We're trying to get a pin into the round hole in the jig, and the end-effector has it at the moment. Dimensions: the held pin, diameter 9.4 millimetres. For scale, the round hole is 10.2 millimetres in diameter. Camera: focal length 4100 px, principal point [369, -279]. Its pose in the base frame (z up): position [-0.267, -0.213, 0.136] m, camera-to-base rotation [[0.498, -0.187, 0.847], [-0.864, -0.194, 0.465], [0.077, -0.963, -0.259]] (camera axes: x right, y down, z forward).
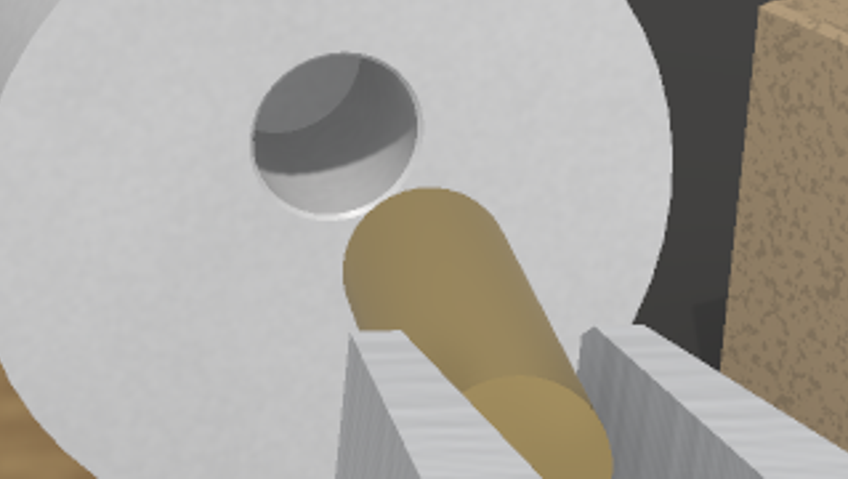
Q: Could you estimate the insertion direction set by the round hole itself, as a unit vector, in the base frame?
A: [0.71, 0.70, 0.00]

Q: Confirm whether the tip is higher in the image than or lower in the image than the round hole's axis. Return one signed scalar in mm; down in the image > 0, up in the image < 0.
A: 0

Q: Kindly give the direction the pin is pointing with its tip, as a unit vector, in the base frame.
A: [0.80, 0.59, -0.11]

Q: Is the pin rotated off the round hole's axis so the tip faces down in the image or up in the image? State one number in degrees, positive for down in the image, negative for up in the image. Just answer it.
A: +7

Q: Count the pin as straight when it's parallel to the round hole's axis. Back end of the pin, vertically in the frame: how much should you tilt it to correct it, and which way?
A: 7°, down

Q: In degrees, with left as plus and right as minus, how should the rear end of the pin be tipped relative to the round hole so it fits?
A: -8°

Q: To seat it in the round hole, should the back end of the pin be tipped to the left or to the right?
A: right

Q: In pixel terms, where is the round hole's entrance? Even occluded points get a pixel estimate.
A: [336, 137]

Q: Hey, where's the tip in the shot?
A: [426, 269]

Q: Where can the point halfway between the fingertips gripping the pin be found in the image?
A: [476, 422]

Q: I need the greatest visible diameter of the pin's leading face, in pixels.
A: 169 px

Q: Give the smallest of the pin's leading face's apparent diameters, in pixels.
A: 161 px

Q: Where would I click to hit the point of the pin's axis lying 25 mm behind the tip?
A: [491, 418]

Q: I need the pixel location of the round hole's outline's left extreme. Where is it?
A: [254, 145]

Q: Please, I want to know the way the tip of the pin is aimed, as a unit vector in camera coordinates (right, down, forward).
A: [-0.11, -0.16, 0.98]

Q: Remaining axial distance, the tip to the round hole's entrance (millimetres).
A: 20 mm

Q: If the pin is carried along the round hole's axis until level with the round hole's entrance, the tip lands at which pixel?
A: [336, 136]

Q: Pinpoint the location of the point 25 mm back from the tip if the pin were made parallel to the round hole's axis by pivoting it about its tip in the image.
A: [561, 468]

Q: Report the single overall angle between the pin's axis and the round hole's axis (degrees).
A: 11°
